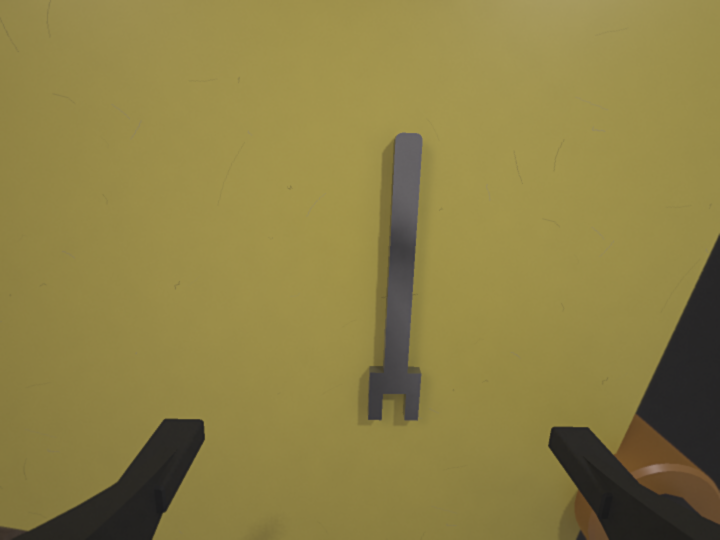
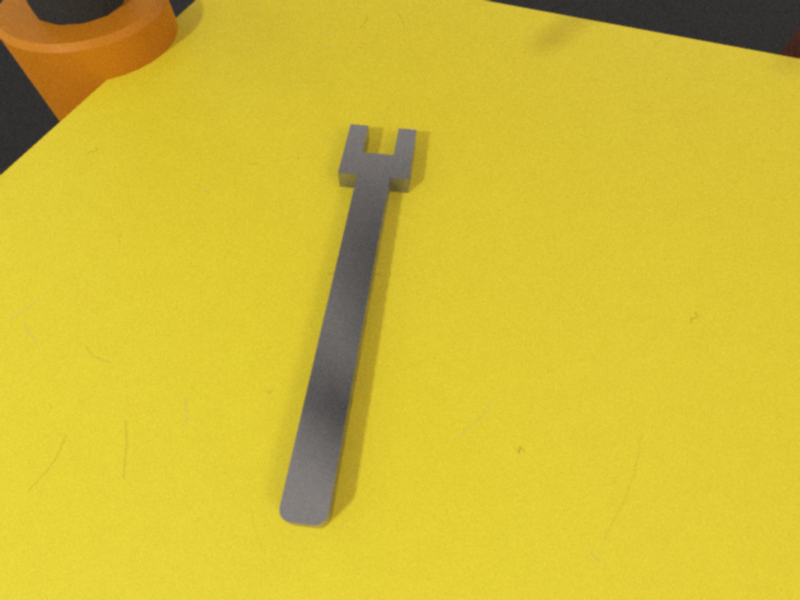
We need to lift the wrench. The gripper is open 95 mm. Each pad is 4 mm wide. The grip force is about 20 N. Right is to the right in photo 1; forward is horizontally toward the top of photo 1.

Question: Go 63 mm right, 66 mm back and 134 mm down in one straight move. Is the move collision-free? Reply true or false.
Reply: false
